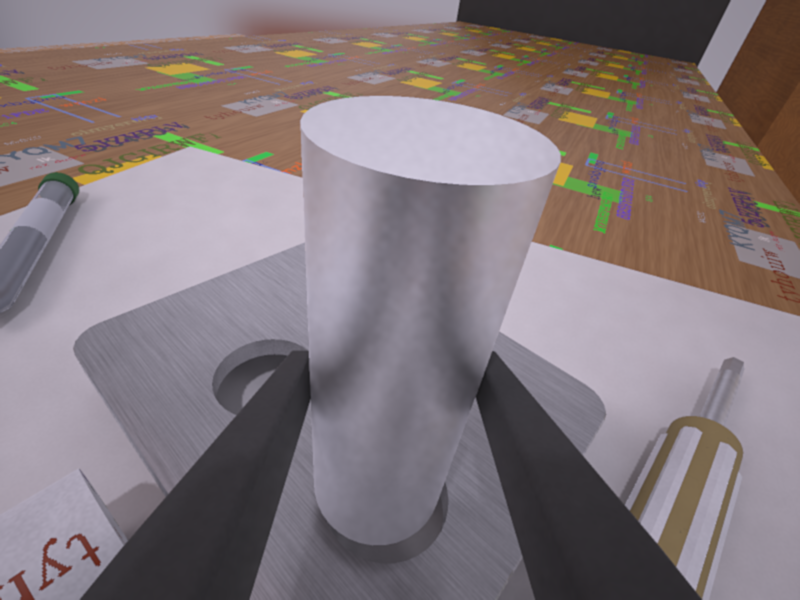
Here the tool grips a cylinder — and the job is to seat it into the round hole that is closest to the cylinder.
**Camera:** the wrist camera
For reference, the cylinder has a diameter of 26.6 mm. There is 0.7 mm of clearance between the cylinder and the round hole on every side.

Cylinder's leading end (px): (377, 476)
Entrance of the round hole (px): (386, 492)
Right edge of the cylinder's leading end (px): (439, 488)
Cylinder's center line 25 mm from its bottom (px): (389, 404)
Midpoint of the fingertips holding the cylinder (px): (393, 368)
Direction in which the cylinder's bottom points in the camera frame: [-0.11, 0.78, 0.62]
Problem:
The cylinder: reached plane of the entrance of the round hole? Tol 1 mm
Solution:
No
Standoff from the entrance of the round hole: 6.5 mm
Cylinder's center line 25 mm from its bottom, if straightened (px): (389, 404)
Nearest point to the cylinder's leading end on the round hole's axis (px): (389, 477)
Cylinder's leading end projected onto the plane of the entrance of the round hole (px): (375, 491)
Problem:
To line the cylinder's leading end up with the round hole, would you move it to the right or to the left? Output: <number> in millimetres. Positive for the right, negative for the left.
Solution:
+2.4
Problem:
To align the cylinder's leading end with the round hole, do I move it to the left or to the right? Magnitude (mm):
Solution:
2.4 mm right
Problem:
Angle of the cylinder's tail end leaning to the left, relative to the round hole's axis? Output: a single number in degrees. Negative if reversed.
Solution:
0
